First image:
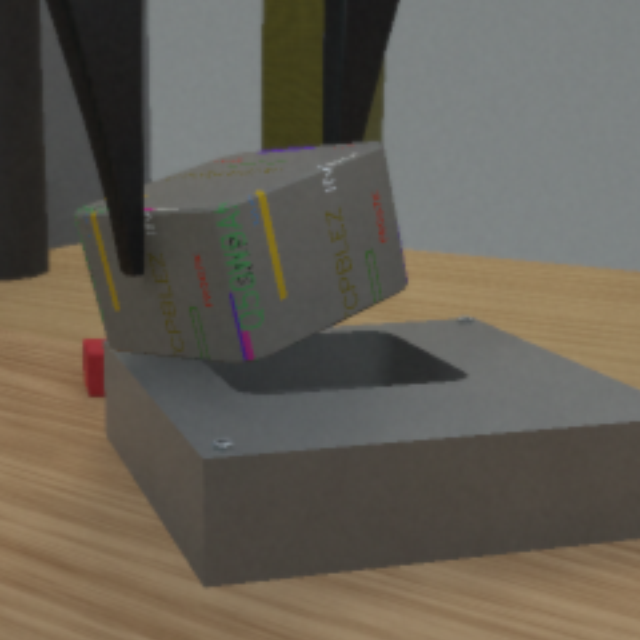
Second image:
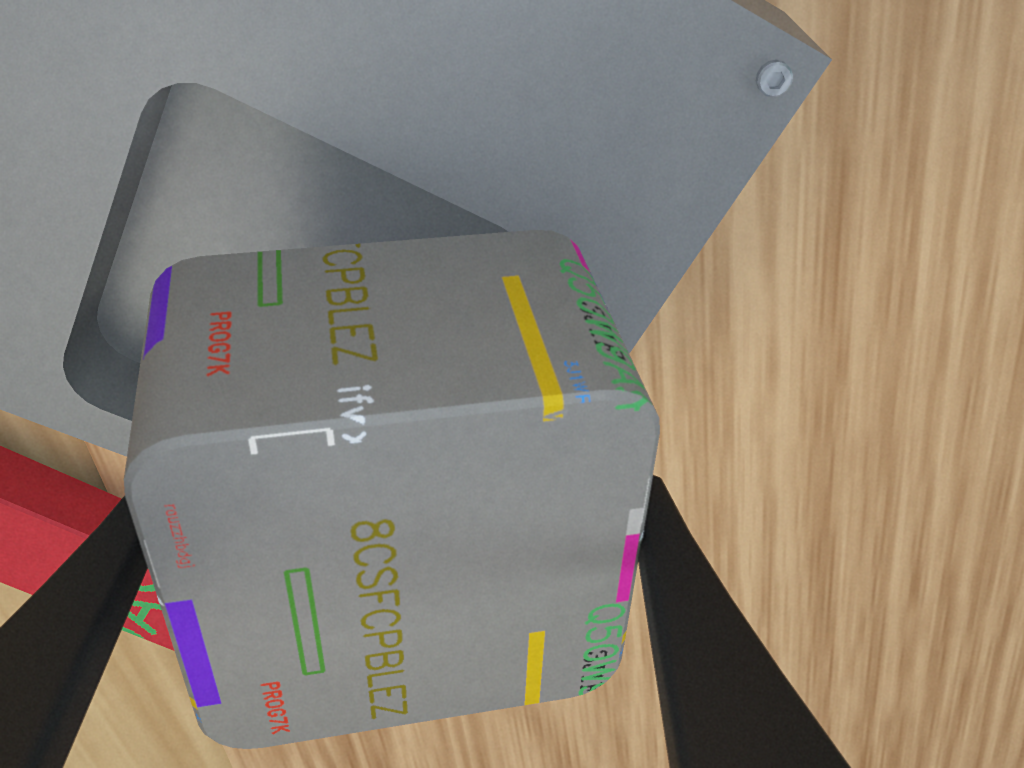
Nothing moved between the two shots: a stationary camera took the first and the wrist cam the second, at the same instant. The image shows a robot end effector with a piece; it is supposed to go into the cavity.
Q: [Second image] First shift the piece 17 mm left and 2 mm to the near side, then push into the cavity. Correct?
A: No. Tilt the piece's back end 13° left and 3° to the near side, pivoting on its leading end. Roll it 27° clockwise, as seen from its back end. Then make that move, and slide it straight in.

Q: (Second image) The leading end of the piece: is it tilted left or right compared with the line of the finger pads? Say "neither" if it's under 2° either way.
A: Left
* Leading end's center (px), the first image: x=257, y=317
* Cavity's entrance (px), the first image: x=320, y=359
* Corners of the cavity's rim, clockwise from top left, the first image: x=180, y=342, x=384, y=329, x=479, y=379, x=242, y=397
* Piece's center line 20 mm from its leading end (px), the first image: x=239, y=238
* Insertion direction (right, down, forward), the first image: [0.00, 0.95, 0.31]
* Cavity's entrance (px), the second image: x=289, y=323
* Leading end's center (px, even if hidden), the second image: x=384, y=407
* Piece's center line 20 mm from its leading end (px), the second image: x=399, y=505
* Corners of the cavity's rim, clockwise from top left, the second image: x=157, y=61, x=548, y=249, x=387, y=519, x=52, y=390
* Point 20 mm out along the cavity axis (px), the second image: x=261, y=395
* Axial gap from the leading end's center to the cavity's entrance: 12 mm
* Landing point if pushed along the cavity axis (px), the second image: x=392, y=365
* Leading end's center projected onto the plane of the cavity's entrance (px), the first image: x=256, y=364

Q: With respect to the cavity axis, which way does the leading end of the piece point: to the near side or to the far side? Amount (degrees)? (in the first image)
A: Far side, 4°

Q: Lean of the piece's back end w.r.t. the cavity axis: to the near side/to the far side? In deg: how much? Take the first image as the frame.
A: Near side, 4°

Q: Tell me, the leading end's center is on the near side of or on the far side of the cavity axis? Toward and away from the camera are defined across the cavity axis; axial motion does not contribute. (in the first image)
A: Near side

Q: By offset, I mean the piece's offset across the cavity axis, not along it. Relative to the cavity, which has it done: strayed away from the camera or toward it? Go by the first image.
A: toward

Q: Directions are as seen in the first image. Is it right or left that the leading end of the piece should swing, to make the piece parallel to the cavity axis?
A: Left

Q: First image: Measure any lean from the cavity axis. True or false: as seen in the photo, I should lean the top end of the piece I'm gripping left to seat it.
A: False
